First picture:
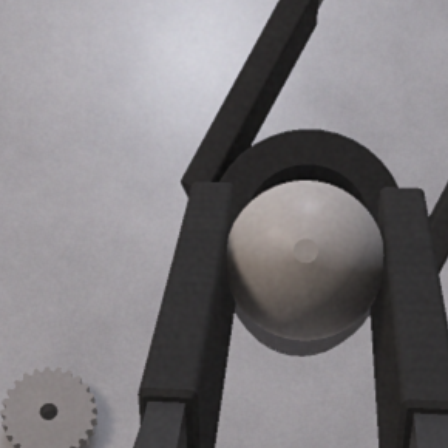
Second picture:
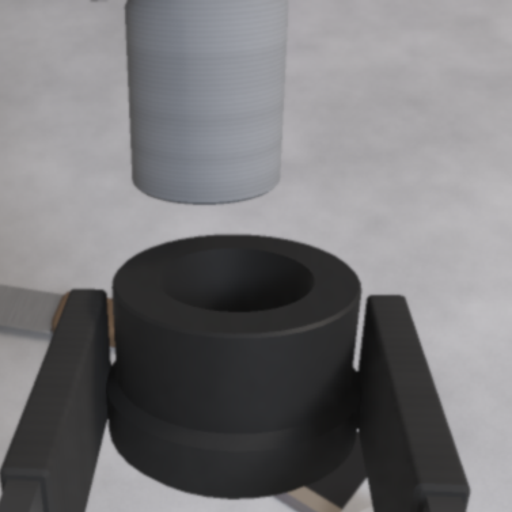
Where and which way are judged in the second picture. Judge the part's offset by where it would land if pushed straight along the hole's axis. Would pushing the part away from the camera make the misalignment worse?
Yes
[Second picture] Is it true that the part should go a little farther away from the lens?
No
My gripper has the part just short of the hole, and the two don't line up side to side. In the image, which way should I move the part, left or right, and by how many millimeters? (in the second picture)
Right, 4 mm
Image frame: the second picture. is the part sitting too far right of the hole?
no
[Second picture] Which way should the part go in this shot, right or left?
It should go right.
